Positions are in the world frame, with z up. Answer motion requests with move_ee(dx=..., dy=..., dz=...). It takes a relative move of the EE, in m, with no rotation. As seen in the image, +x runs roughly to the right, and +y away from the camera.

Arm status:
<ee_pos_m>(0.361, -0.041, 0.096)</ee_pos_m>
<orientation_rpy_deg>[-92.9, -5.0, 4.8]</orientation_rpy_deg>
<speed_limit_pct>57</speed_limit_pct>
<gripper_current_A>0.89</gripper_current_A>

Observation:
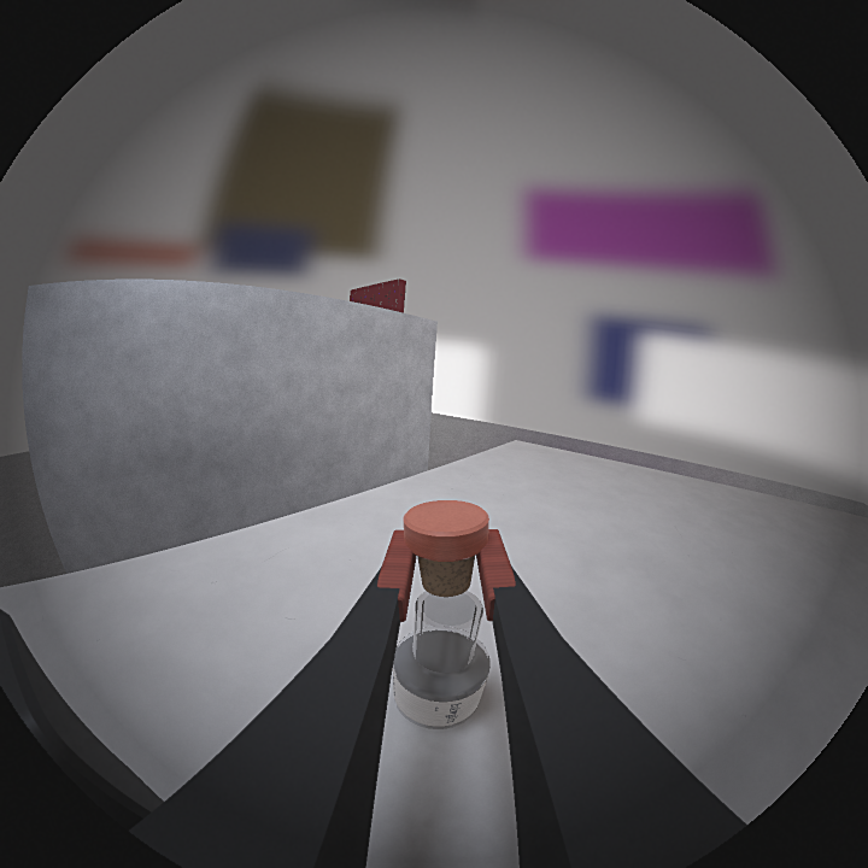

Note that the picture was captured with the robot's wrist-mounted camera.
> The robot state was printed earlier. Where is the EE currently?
(0.361, -0.041, 0.096)
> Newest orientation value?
[-92.9, -5.0, 4.8]
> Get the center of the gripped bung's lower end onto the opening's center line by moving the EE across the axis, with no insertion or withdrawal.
move_ee(dx=0.002, dy=0.001, dz=0.000)
